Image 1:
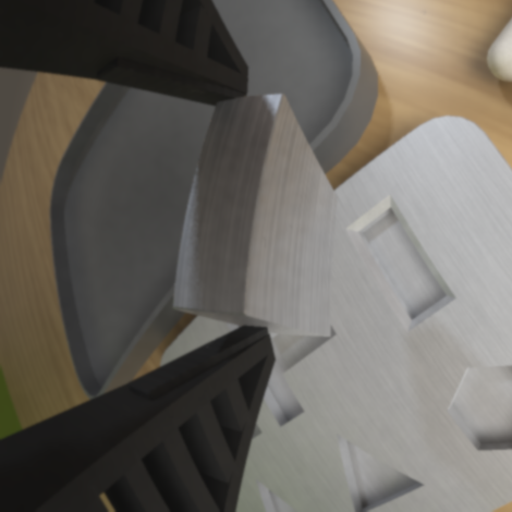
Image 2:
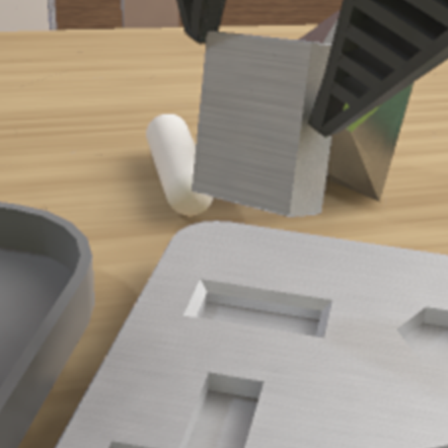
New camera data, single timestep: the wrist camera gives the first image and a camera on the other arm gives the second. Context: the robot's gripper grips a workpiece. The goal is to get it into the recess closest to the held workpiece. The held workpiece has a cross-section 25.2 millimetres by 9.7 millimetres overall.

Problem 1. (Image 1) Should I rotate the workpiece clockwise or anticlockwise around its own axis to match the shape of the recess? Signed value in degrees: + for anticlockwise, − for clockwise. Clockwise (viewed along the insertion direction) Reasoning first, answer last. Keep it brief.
Across its leading end, its midline runs from x=304, y=335 to x=313, y=197
Matched to the recess, that would run from x=340, y=326 to x=281, y=207
So it's rolled about 32° clockwise
=> 32
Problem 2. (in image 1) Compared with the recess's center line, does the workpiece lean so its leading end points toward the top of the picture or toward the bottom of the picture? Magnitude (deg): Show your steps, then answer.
Leading end at x=307, y=263
30 mm back along its center line: x=227, y=195
If it were straight, that would be at x=172, y=244
The difference has a component of 57.3 px toward the top of the picture
At about 9.05 px/mm, that's 57.3 / 9.05 = 6.3 mm
Its tail end leans asin(6.3 / 30) = 12° that way, so its leading end points toward the bottom of the picture
=> 12 degrees down
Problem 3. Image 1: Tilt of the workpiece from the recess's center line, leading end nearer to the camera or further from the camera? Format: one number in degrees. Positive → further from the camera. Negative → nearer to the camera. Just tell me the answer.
14
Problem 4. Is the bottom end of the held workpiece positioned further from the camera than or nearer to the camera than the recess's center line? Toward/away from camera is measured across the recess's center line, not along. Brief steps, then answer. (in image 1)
Image 1: leading end at x=307, y=263, recess at x=397, y=262
Image 2: leading end at x=254, y=202, recess at x=259, y=307
Let g be the gap along the axis, d the offset away from image 1's camera, and s the offset downward in image 1
s ≈ 2.8 mm
In image 1 it looks 16.3 mm out along the axis: 0.38 g + 0.93 d - 0.04 s = 16.3
In image 2 it looks 20.3 mm out along the axis: 0.82 g - 0.38 d - 0.42 s = 20.3
Solving: g = 28.9 mm, d = 5.8 mm
=> Further
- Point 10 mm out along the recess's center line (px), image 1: x=380, y=259
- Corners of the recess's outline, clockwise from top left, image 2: x=206, y=284, x=322, y=303, x=316, y=331, x=194, y=311
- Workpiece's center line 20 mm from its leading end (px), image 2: x=266, y=98
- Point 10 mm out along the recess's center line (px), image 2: x=262, y=268
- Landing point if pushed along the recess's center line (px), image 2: x=246, y=322
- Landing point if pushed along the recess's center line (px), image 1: x=373, y=270
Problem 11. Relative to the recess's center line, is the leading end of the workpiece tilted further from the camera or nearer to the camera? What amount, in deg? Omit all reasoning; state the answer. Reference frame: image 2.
19 degrees nearer
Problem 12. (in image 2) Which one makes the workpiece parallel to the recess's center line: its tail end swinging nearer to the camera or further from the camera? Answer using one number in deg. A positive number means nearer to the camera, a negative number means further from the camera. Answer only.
19
